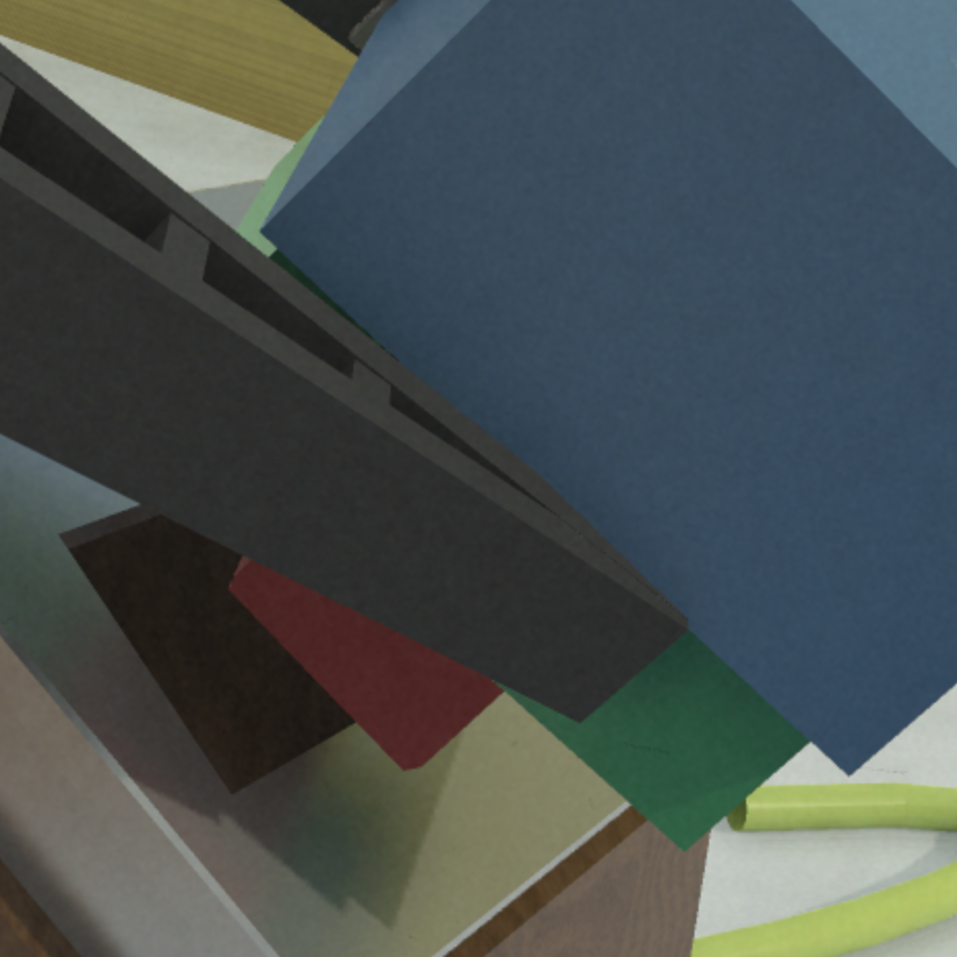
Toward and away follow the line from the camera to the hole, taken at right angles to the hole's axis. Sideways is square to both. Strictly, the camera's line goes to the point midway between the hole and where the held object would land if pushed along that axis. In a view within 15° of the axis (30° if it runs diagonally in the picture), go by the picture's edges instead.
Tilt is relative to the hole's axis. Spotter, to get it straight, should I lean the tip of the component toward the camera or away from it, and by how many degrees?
Away from the camera, 4°
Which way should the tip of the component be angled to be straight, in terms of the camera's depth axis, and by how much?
Away from the camera, 4°
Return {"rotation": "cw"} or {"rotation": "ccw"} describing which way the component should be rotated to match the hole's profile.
{"rotation": "cw"}
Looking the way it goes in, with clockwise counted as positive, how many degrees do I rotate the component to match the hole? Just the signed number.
+19
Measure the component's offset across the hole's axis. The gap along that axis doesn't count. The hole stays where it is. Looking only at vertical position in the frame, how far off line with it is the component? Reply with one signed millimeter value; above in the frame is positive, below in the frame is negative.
-3.4 mm
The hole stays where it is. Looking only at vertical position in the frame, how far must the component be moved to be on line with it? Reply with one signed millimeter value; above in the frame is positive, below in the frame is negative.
+3.4 mm
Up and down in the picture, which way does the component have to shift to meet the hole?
Up
